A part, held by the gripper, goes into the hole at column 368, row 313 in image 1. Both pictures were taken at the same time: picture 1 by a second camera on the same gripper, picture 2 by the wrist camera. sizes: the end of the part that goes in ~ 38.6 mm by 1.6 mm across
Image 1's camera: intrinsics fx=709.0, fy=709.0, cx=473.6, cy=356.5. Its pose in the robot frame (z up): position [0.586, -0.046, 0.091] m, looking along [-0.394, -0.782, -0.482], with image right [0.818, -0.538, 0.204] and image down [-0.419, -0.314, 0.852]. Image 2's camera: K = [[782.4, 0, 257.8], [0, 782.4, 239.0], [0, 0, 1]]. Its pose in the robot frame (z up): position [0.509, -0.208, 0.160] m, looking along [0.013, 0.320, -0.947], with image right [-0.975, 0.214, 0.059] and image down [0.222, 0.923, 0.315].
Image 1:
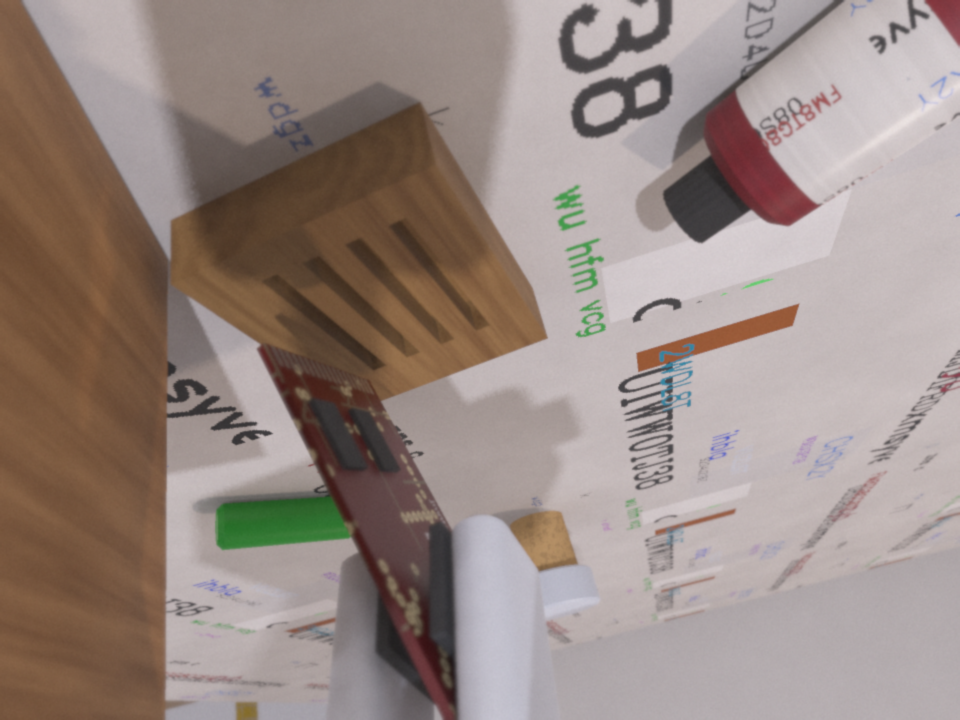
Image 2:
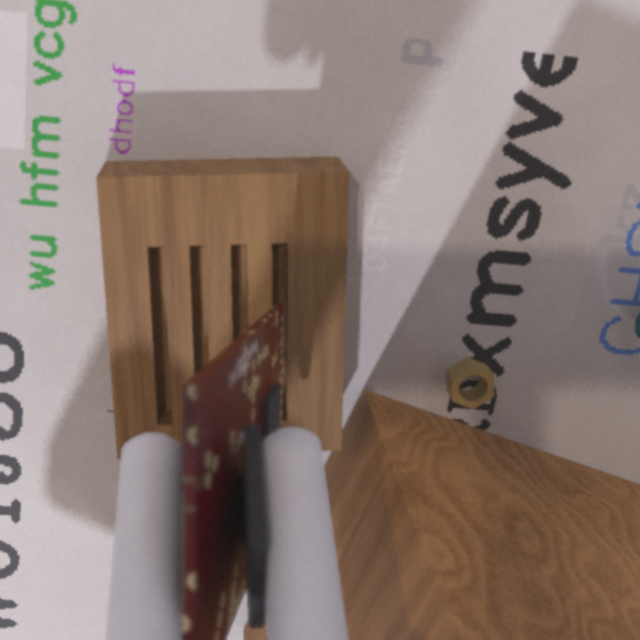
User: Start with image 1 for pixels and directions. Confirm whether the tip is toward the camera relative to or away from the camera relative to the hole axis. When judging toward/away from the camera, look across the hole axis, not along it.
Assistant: toward
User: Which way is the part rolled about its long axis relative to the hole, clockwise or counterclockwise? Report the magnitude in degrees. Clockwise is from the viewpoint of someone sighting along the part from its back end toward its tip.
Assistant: 0°
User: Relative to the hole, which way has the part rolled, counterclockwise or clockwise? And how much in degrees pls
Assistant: 0°
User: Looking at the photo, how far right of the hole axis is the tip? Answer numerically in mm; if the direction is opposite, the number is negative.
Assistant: -9.9
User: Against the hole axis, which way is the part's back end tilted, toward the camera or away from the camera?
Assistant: away
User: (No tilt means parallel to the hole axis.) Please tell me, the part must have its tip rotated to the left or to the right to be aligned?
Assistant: To the right.
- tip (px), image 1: [320, 365]
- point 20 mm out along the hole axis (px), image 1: [383, 405]
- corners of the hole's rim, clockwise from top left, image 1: [302, 263], [318, 255], [420, 352], [406, 357]
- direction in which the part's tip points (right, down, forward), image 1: [-0.50, -0.82, 0.29]
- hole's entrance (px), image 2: [240, 336]
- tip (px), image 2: [278, 402]
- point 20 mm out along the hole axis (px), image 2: [244, 384]
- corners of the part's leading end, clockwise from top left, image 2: [275, 304], [283, 304], [281, 499], [273, 499]
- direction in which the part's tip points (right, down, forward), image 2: [0.18, -0.06, 0.98]
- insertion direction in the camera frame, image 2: [-0.06, -0.32, 0.95]
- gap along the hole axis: 12.7 mm
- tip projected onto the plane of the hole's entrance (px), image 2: [273, 371]
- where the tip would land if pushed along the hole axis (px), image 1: [313, 306]
